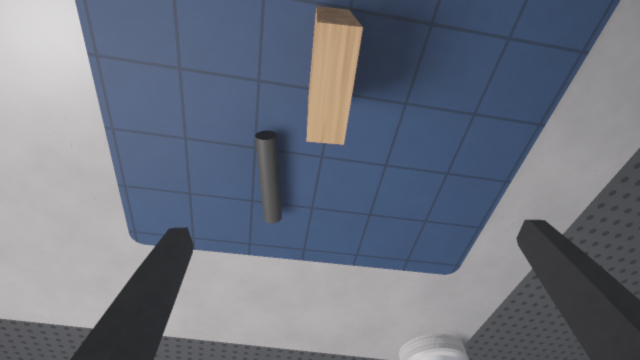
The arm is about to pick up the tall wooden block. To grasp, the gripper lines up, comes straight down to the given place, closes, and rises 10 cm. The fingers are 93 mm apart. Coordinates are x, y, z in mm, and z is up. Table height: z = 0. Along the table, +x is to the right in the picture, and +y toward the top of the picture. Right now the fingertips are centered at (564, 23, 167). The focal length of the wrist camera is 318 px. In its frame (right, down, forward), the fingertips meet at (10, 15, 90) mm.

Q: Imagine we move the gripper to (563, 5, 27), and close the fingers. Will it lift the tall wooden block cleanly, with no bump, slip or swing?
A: Yes.

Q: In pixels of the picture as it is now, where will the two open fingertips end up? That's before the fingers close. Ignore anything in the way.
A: (261, 109) and (398, 106)

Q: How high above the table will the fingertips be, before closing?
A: 27 mm

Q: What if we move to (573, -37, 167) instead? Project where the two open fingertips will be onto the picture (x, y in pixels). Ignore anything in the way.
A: (248, 349) and (488, 344)

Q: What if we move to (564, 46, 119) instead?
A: (218, 97) and (472, 91)

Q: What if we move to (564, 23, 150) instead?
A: (207, 200) and (492, 193)

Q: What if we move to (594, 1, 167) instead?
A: (300, 284) and (590, 277)

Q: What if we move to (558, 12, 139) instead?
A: (206, 203) and (454, 198)
